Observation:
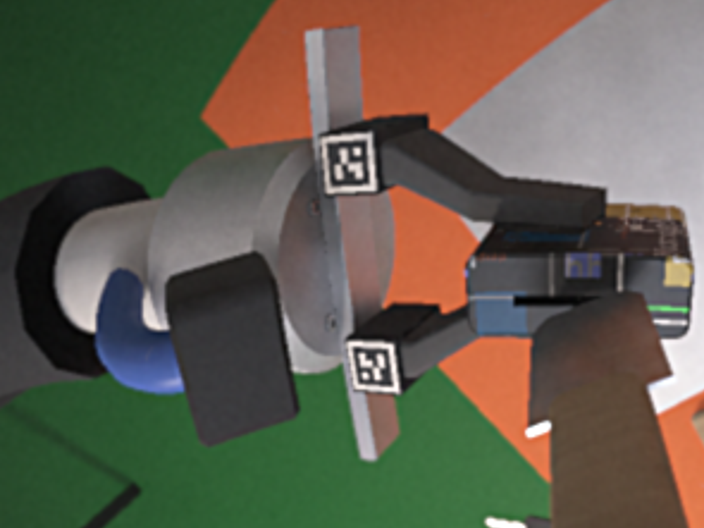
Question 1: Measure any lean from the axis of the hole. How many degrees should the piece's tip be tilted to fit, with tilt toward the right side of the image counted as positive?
6°
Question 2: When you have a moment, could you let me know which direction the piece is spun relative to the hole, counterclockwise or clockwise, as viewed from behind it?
Counterclockwise
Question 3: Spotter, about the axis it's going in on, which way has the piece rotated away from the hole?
Counterclockwise
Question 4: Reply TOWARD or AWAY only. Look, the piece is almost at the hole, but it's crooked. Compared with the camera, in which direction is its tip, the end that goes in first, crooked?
AWAY
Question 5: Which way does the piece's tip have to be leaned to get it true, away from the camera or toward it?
Toward
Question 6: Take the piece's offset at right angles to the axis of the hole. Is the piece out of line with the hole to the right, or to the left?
right
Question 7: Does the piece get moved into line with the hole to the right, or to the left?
left
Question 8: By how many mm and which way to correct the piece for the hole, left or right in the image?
2.9 mm left
